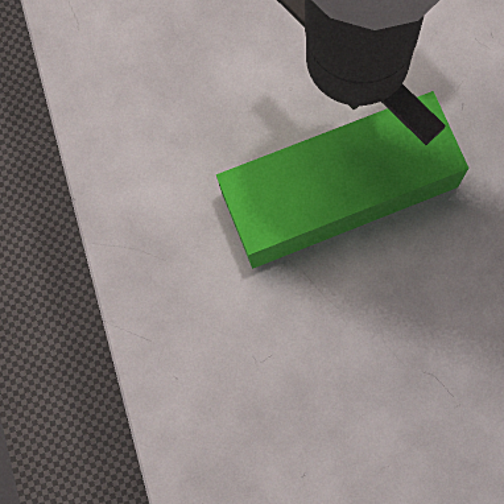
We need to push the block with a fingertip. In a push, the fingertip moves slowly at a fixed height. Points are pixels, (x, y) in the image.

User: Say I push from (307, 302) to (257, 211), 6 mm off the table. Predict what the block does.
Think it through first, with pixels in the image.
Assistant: In the image, it goes mostly up.
The center of mass is at (341, 181). Projected to the push's height, it's at (340, 187).
The push's line passes left of the center of mass.
Pushing up, left of the center of mass, turns it clockwise.
Answer: It slides, and turns clockwise by about 30° (seen from above).
